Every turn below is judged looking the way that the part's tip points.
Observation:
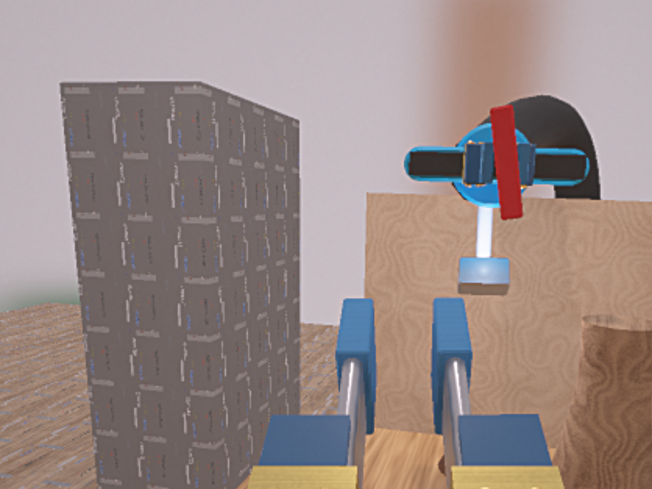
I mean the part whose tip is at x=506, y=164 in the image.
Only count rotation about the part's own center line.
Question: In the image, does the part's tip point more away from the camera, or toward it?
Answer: Toward
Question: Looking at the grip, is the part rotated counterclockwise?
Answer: No
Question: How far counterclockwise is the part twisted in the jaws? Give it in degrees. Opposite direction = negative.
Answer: -10.4
